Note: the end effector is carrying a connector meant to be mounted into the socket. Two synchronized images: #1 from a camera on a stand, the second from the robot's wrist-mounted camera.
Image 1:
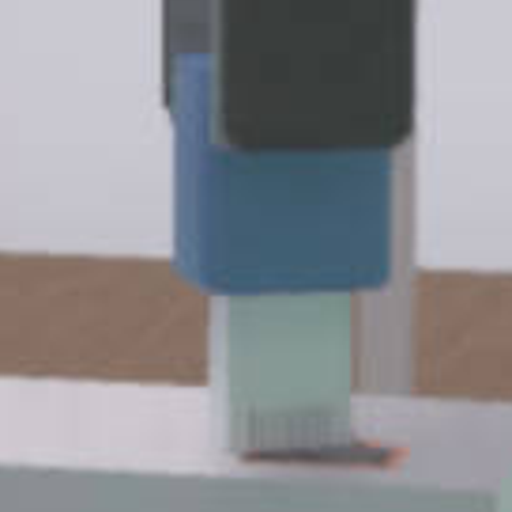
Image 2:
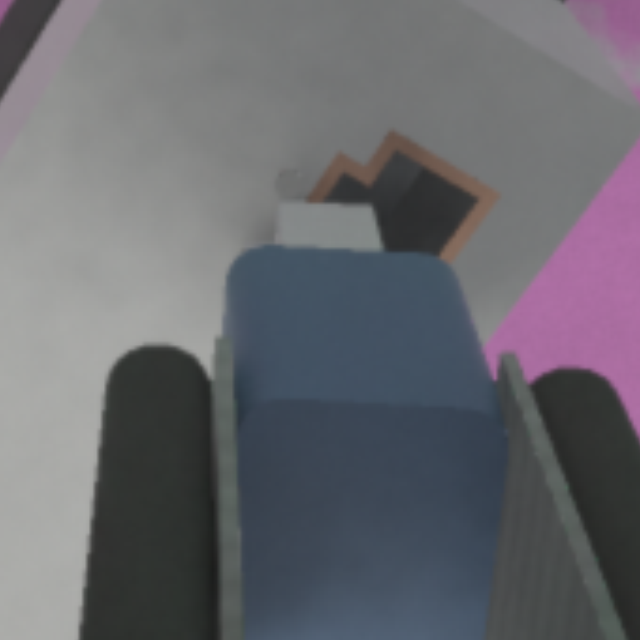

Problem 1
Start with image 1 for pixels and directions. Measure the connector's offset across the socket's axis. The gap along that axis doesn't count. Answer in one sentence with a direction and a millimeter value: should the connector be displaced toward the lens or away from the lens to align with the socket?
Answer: It should be displaced 3.9 mm toward the lens.

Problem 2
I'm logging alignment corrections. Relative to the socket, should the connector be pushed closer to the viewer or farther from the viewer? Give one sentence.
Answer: It should be pushed closer to the viewer.

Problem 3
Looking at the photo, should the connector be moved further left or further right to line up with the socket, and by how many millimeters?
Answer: Further right, 4.2 mm

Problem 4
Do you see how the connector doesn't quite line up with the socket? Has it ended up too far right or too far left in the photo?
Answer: It's ended up too far left.
